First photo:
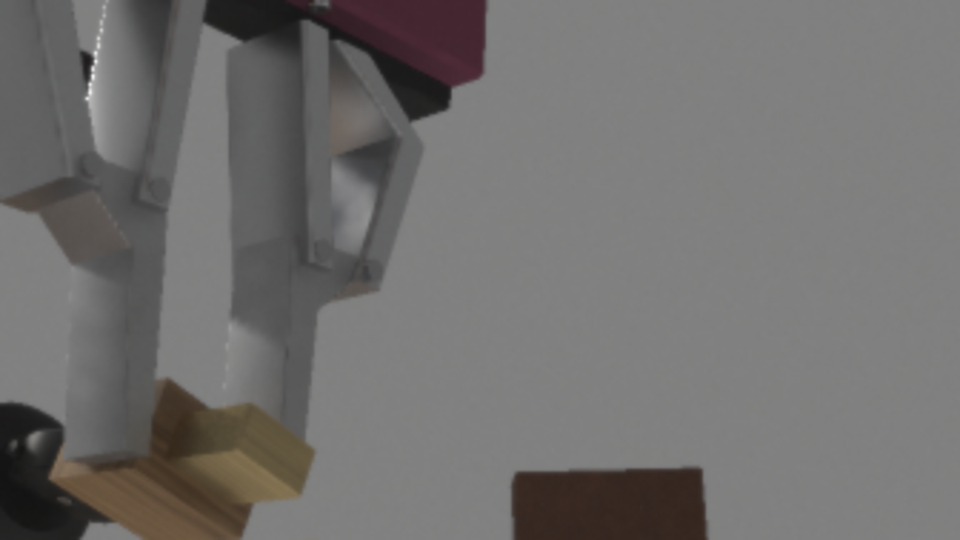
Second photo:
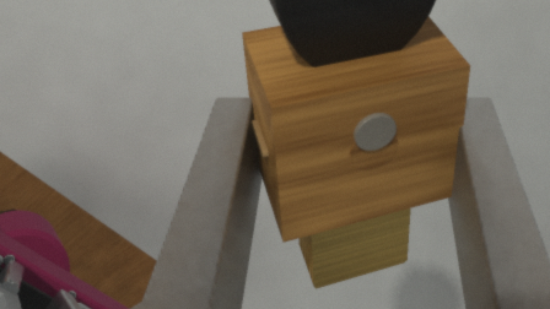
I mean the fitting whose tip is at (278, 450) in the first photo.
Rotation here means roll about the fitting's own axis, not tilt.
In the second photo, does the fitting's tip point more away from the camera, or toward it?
Away
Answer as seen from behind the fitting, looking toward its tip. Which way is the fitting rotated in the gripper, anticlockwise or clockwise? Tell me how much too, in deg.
Anticlockwise, 19°
